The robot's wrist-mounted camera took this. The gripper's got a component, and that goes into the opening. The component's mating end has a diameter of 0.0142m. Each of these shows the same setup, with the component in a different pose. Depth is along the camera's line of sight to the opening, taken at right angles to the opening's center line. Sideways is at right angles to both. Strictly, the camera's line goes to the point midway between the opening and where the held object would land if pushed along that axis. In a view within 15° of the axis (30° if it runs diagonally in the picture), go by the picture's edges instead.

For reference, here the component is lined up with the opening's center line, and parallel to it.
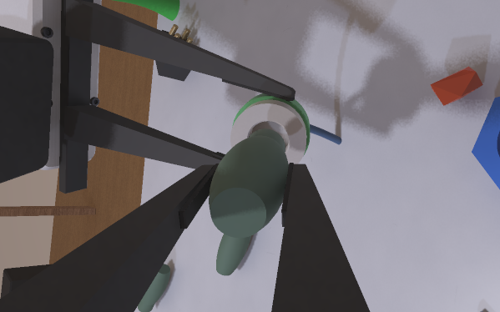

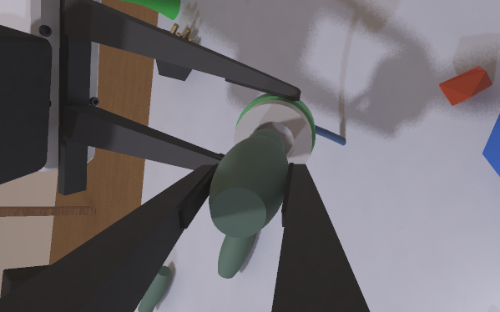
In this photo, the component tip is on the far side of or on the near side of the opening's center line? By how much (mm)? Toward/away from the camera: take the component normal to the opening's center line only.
1.4 mm to the far side

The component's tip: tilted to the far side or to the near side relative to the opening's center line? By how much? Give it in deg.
0 deg
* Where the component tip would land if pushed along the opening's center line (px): [267, 144]

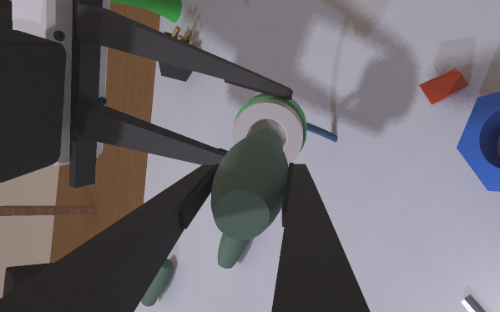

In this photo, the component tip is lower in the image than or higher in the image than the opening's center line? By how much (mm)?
1.9 mm higher

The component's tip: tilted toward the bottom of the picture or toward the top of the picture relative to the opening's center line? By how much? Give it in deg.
1 deg up
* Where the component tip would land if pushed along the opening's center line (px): [269, 133]

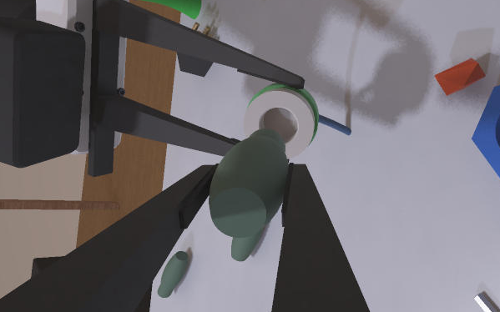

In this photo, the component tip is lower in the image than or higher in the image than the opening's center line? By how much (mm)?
3.4 mm lower

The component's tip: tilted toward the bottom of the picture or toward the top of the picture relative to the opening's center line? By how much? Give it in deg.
0 deg
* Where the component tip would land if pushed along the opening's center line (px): [274, 134]

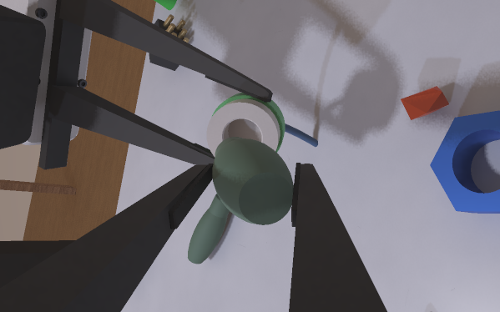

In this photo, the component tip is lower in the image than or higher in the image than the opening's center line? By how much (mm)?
1.7 mm lower

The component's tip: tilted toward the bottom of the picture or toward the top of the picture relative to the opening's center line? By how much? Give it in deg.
5 deg down
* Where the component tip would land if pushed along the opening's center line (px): [244, 141]

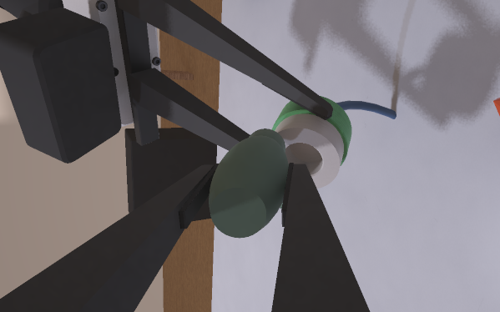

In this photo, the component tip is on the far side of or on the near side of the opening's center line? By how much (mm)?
2.5 mm to the near side

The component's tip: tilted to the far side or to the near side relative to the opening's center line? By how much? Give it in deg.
23 deg to the far side
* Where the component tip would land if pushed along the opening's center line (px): [270, 139]

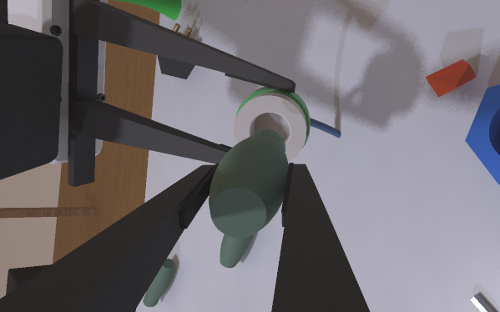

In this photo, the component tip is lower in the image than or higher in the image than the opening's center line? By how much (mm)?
2.1 mm lower

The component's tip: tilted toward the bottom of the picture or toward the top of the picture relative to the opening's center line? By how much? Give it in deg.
0 deg
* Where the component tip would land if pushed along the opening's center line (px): [270, 136]

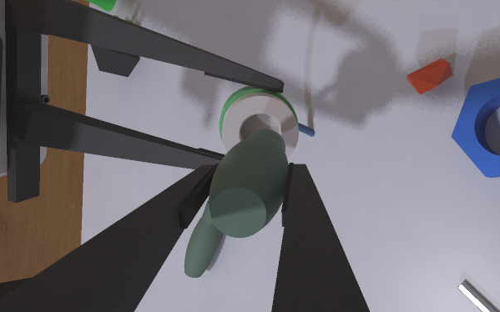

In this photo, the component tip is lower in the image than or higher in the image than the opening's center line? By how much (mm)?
2.7 mm lower

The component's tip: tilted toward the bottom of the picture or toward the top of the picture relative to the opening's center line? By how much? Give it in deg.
1 deg down
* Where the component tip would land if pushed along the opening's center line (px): [264, 140]
